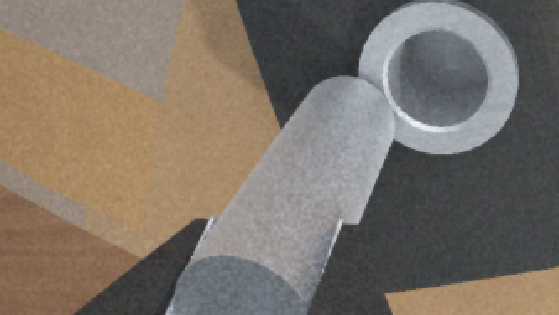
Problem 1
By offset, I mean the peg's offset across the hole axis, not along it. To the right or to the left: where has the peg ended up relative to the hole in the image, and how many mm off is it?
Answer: To the left, 20.4 mm
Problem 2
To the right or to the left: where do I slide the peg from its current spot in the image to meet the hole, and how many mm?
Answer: To the right, 20.4 mm
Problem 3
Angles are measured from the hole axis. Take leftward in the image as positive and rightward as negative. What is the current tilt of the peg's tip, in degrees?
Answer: 3°
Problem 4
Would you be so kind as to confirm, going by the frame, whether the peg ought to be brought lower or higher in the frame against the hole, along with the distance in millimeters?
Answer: Higher, 8.6 mm
